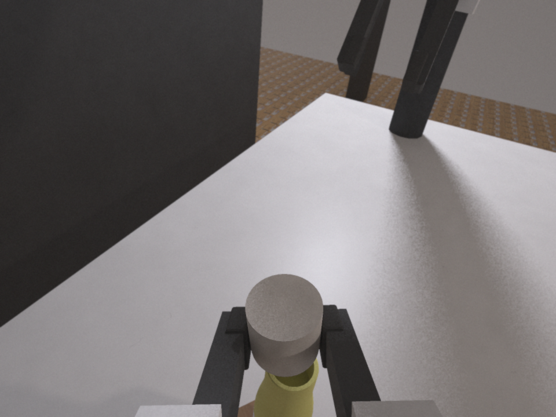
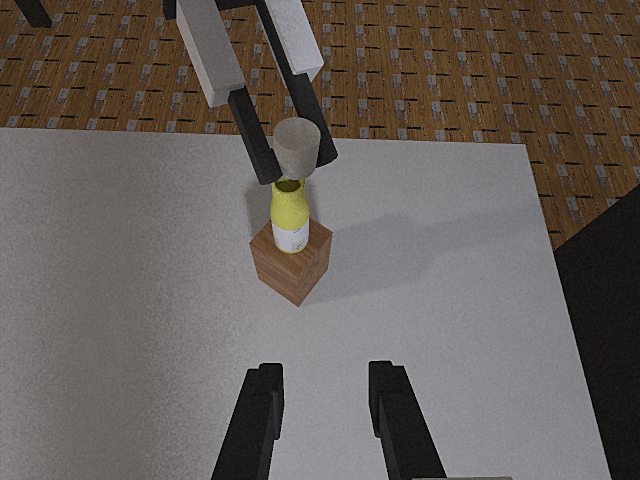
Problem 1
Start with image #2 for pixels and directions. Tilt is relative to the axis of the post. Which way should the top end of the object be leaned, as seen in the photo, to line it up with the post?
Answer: Left
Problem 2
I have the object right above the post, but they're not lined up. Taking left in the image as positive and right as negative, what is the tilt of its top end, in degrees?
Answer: -4.9°
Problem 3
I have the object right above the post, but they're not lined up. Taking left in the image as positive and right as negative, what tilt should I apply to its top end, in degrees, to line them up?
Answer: 4.9°
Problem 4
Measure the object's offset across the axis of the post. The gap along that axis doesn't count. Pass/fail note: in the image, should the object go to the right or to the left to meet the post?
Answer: To the left
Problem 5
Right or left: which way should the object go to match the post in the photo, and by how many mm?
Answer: Left, 5 mm
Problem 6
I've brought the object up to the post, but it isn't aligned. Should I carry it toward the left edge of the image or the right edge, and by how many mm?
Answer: The left edge, 5 mm
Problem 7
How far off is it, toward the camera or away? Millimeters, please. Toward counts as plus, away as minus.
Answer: -2 mm
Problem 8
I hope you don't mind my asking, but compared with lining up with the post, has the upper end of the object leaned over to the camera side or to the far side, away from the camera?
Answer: Far side
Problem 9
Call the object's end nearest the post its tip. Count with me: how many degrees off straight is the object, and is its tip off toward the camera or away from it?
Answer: 4.9 degrees, toward the camera.
